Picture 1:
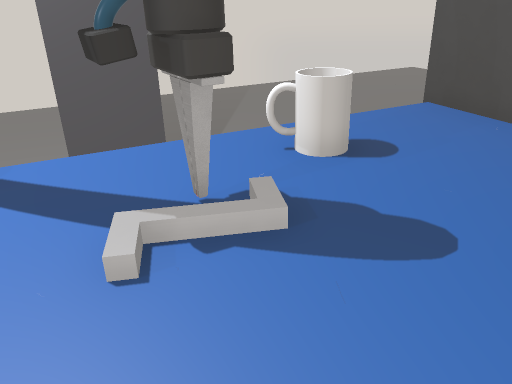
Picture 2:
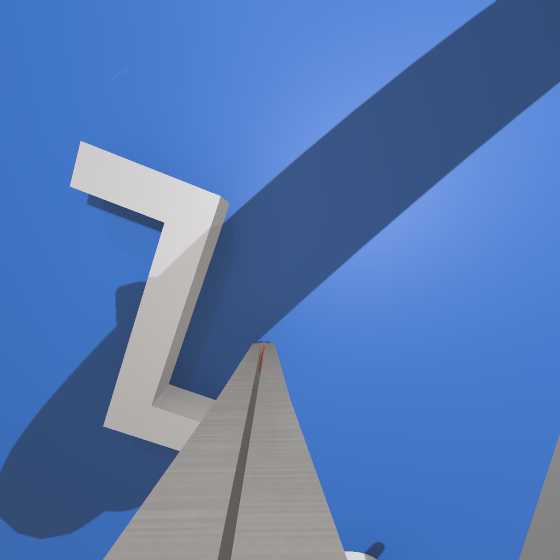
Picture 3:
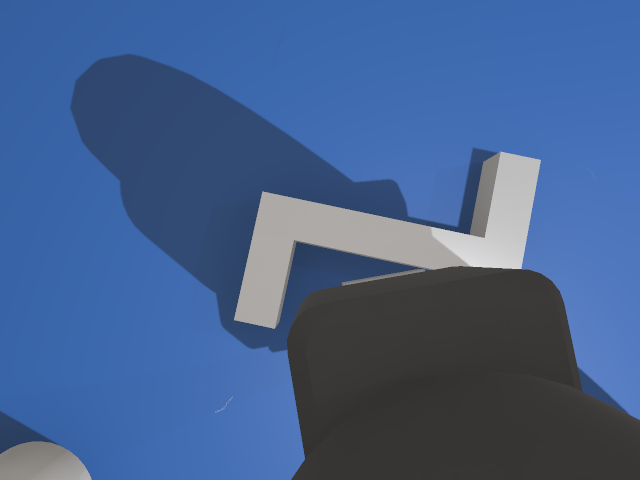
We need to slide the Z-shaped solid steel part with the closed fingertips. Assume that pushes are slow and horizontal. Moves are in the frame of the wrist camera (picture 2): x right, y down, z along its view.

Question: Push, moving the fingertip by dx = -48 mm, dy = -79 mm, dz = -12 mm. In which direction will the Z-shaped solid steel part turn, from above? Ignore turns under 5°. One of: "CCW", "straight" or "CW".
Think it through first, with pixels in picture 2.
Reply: The push goes from [264, 348] to [176, 214].
In picture 2, it goes mostly up.
The center of mass is at [166, 314]. Projected to the push's height, it's at [170, 312].
The push's line passes right of the center of mass.
Pushing up, right of the center of mass, turns it counterclockwise.
Answer: CCW
